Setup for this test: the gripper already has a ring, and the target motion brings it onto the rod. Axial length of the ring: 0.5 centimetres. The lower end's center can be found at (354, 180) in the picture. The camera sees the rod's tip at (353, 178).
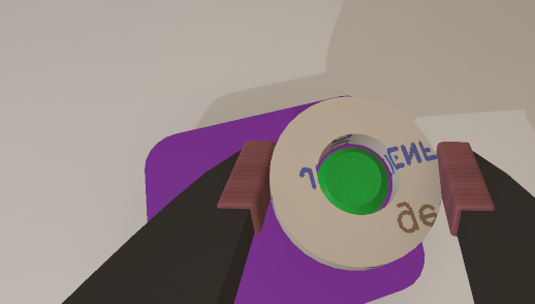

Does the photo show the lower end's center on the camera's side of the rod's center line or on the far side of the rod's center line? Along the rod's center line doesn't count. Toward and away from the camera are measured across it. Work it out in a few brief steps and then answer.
Lower end at (354, 180), rod at (353, 178)
Gap along the axis ≈ 1.9 mm
Pushed straight on, it lands at (353, 183)
Its miss has a component of 4.9 px towards the camera
Scale that way ≈ 4.44 px/mm
Offset = 4.9 / 4.44 = 1.1 mm
So: camera's side
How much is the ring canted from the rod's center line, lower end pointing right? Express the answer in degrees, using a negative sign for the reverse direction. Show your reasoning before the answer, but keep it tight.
Lower end at (354, 180)
10 mm back along its center line: (363, 164)
If it were straight, that would be at (358, 164)
The difference has a component of 5.0 px right
At about 5.22 px/mm, that's 5.0 / 5.22 = 1.0 mm
Its top leans asin(1.0 / 10) = 6° that way, so its lower end points left
So: -6
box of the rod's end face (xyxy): [326, 152, 381, 206]
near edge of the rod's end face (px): (346, 205)
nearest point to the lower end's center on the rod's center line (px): (354, 175)
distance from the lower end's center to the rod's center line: 1.1 mm
